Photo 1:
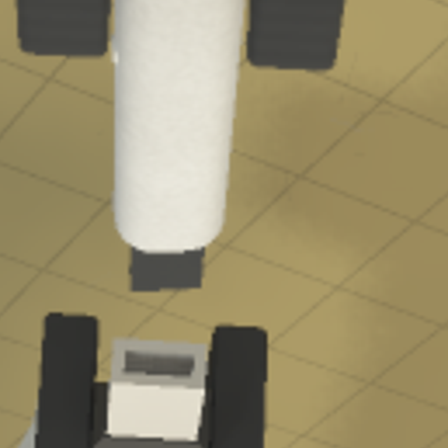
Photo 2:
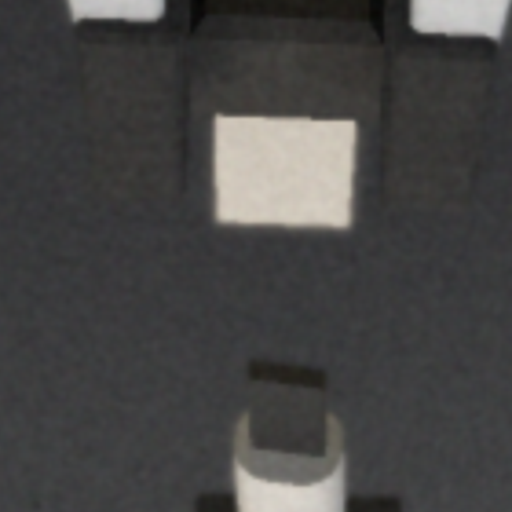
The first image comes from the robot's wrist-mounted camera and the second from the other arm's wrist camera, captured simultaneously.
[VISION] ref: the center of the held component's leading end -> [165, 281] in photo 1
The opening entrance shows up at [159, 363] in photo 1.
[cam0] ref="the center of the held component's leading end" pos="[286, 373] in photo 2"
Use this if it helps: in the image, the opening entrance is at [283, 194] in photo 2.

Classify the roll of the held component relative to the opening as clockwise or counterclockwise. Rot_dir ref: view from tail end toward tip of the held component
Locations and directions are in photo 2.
Counterclockwise
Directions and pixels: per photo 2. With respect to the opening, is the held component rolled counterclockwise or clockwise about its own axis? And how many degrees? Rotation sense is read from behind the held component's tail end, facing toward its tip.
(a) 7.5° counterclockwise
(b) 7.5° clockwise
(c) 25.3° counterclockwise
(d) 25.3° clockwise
a
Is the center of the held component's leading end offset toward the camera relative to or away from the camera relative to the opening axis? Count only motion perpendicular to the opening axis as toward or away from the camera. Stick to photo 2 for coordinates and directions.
Toward
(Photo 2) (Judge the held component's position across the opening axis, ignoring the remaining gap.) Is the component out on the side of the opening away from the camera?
No
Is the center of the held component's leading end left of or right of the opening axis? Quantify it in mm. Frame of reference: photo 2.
Right, 0.6 mm
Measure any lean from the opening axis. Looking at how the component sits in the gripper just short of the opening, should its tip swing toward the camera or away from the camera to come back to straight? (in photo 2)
Its tip should swing 2.2° away from the camera.
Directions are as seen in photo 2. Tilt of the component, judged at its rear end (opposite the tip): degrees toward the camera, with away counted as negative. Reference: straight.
-2.2°
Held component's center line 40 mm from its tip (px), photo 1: [178, 28]
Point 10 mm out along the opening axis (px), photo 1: [164, 321]
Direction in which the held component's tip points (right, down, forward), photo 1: [-0.05, 0.39, 0.92]
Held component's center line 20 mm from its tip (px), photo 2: [290, 478]
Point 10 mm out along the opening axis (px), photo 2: [282, 268]
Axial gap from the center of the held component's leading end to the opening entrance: 22.7 mm
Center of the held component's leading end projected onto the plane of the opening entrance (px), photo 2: [290, 217]
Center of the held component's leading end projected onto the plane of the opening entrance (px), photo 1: [152, 380]
